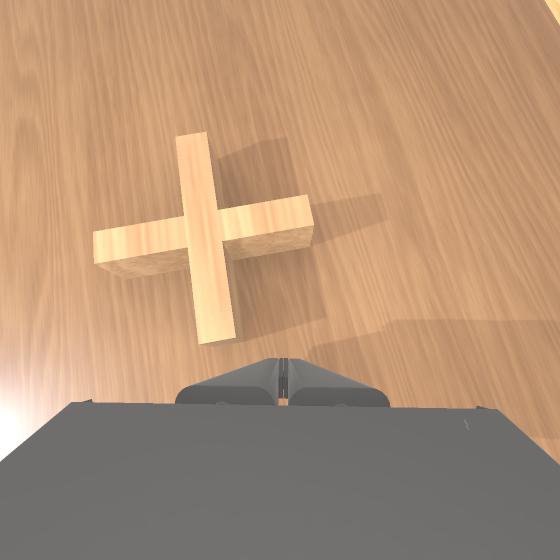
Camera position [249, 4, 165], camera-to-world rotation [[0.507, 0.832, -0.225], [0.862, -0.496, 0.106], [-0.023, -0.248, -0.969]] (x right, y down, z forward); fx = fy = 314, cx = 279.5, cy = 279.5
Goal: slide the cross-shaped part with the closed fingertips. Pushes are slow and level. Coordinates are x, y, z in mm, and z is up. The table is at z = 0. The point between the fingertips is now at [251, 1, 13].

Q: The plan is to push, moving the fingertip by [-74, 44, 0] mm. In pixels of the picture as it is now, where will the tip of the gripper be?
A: [284, 200]

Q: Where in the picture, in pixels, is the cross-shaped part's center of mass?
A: [210, 239]

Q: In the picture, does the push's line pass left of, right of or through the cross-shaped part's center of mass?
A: Right of it

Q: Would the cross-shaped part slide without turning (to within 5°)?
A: No

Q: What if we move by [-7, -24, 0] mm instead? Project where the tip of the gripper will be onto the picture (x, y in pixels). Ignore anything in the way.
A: [232, 381]

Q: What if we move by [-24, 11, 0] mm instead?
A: [279, 312]

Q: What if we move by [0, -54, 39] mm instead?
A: [141, 456]
